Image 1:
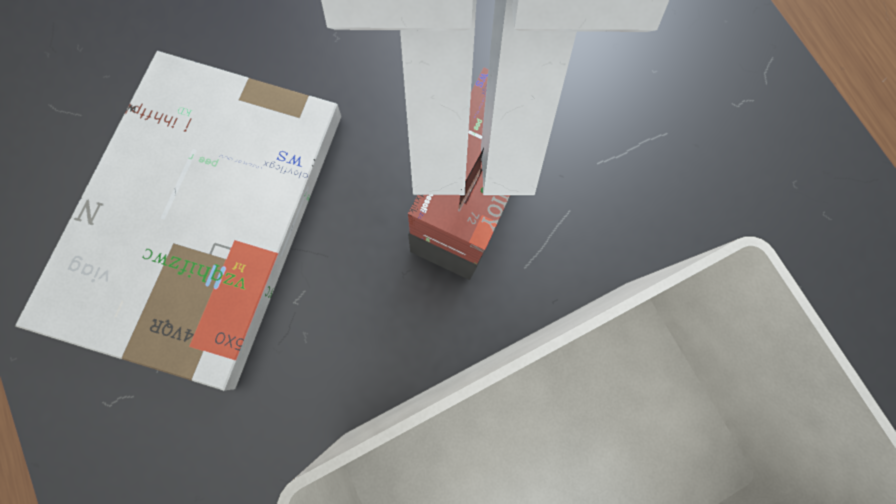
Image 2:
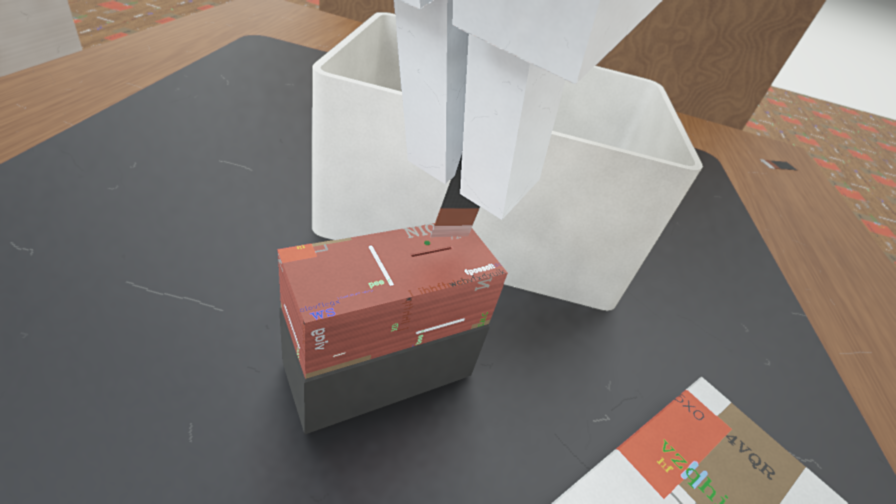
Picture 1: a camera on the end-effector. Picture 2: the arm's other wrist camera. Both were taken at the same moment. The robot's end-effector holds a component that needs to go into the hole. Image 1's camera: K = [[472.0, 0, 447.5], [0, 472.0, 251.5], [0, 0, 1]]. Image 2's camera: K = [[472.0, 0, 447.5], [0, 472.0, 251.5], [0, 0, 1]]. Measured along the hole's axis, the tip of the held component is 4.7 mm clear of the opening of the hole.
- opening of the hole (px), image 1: [473, 185]
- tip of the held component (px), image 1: [468, 193]
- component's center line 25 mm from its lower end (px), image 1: [472, 171]
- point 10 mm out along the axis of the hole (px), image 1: [476, 173]
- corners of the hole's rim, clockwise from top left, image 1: [480, 167], [483, 169], [466, 204], [463, 202]
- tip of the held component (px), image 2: [449, 236]
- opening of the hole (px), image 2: [432, 251]
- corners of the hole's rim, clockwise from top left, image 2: [411, 254], [451, 246], [452, 248], [412, 256]
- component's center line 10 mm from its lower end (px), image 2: [460, 208]
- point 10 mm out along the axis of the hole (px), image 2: [438, 224]
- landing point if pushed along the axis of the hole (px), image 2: [446, 248]
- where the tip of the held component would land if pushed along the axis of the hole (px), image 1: [467, 198]
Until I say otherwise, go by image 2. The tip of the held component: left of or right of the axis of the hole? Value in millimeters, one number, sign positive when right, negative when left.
+3.9
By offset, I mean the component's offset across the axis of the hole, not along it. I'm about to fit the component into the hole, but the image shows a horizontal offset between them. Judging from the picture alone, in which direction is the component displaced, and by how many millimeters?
Right, 3.9 mm.
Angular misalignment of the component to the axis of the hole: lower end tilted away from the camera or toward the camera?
toward
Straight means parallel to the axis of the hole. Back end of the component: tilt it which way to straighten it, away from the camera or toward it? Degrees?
Toward the camera, 4.9°
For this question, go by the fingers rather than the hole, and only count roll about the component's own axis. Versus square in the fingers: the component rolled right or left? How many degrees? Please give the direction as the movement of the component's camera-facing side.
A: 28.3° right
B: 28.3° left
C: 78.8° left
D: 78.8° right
B
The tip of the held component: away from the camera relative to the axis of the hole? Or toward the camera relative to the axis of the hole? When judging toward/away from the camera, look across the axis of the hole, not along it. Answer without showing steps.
away
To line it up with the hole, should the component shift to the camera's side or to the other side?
the camera's side
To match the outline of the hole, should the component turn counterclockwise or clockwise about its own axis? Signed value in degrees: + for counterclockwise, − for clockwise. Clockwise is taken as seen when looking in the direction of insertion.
+2.9
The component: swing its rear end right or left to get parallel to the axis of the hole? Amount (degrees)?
left, 6.2°
